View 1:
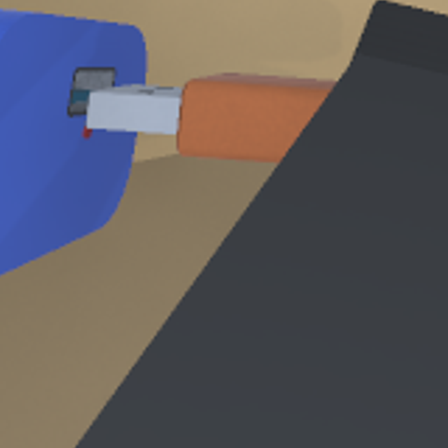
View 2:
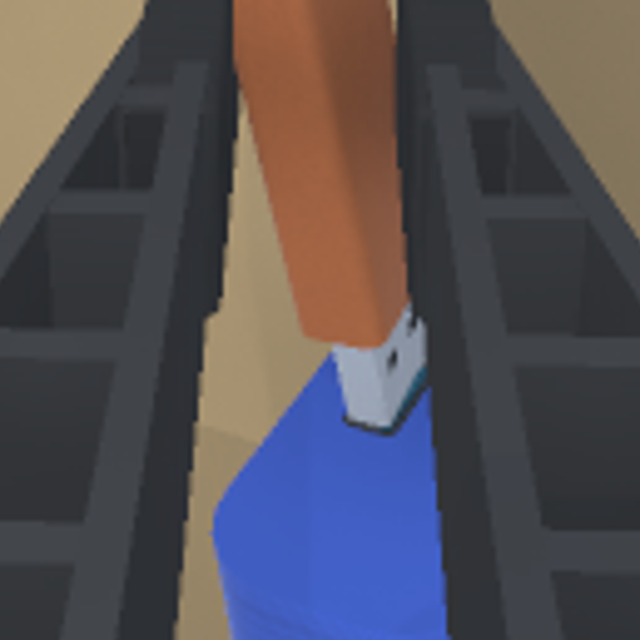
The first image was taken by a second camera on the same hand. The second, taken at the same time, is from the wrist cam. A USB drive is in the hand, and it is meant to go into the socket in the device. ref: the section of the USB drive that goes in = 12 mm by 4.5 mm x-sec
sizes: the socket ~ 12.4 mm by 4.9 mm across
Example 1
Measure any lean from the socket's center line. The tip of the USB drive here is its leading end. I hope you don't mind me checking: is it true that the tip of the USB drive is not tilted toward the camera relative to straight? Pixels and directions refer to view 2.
Yes
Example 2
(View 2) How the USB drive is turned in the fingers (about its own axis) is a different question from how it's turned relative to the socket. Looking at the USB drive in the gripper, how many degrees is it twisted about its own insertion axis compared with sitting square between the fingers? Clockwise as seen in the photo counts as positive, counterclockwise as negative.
25.1°
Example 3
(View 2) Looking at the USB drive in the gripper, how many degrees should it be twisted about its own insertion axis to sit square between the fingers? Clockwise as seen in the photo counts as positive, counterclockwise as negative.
-25.1°
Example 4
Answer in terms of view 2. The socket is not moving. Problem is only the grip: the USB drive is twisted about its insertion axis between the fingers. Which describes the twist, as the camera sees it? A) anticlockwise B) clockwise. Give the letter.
B
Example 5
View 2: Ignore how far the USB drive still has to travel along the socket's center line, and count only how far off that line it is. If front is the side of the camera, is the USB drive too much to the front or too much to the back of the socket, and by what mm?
Too much to the front, 3 mm.
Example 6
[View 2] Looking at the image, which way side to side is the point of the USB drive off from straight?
Right
